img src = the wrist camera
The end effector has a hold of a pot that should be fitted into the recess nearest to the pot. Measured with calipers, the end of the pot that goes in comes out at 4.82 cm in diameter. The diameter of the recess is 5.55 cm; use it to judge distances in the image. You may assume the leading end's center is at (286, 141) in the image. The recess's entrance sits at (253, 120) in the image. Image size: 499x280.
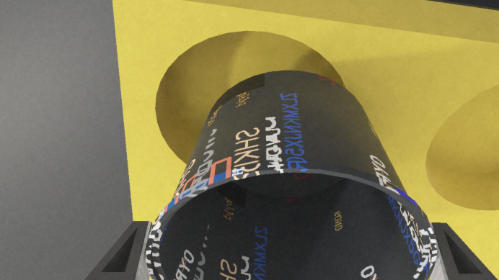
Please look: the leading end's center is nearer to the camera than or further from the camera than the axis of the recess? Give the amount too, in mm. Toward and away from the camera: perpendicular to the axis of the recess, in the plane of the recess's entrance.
Further, 6.3 mm
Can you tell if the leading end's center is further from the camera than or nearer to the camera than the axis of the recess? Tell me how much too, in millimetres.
Further, 6.3 mm
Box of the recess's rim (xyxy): [155, 30, 349, 186]
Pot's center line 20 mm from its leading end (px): (287, 190)
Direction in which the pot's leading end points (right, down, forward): [0.00, -0.71, 0.70]
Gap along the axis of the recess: 1.9 mm
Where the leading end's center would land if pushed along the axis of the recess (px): (286, 137)
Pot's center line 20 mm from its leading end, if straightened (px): (287, 190)
